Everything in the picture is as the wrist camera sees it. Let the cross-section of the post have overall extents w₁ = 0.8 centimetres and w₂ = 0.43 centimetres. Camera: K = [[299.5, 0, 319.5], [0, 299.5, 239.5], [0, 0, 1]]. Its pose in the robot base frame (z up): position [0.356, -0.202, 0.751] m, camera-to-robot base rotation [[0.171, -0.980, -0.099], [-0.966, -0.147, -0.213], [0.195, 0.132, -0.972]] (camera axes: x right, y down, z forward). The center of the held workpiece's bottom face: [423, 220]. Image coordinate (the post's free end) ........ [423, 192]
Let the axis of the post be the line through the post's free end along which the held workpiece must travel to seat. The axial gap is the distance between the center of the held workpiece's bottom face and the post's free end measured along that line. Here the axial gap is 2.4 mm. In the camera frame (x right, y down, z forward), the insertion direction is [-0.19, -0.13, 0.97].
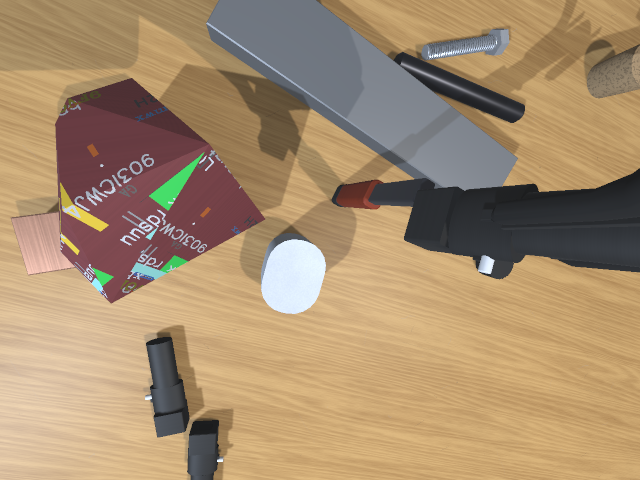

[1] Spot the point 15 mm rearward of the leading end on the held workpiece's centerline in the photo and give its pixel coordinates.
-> [470, 222]
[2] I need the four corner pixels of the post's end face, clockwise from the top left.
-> [424, 176], [436, 183], [423, 208], [411, 201]
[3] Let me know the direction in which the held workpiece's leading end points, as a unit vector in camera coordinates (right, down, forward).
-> [-0.46, -0.07, 0.89]
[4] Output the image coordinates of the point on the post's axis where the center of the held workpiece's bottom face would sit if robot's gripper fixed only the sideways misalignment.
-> [428, 192]
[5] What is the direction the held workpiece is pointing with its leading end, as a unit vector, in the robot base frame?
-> [-0.09, 0.26, -0.96]
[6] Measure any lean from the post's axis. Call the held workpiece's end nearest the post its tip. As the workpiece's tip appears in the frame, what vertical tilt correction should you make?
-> Tip tilted up
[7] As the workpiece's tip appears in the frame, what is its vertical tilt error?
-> Tip tilted down
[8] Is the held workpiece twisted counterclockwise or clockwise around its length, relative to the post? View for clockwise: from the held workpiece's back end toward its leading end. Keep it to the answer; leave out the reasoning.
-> Counterclockwise
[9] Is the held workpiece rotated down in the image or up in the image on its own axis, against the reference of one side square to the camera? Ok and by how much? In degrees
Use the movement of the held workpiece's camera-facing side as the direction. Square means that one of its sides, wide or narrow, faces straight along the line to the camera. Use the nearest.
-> Up, 18 degrees
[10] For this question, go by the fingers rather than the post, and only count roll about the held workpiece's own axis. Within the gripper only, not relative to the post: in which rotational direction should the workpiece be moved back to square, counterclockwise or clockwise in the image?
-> Clockwise
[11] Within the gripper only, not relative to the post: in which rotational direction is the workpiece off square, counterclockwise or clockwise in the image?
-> Counterclockwise
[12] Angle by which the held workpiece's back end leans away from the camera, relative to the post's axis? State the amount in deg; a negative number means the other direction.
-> +16
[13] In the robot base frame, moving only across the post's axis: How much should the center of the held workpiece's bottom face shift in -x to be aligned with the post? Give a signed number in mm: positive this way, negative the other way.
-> -8.1
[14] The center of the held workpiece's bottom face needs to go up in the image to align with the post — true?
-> Yes
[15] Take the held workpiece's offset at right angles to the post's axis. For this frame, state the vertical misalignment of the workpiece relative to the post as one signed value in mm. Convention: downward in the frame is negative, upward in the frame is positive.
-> -8.1 mm
